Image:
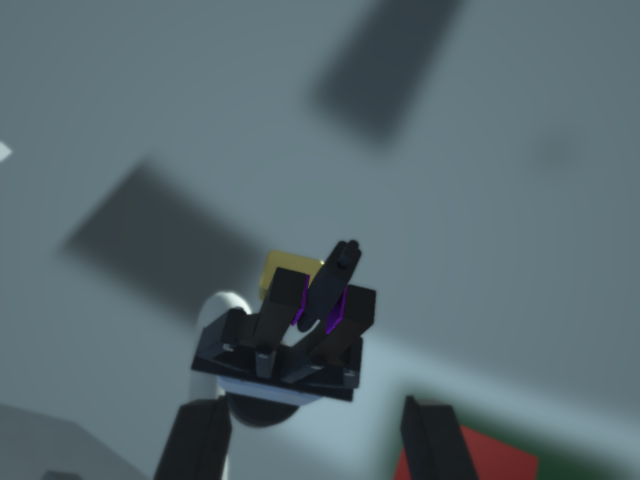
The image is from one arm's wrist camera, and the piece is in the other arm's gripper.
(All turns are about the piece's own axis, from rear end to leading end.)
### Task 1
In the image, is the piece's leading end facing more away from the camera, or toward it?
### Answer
toward

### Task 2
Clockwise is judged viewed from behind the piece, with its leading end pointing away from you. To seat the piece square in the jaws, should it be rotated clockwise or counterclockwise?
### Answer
clockwise
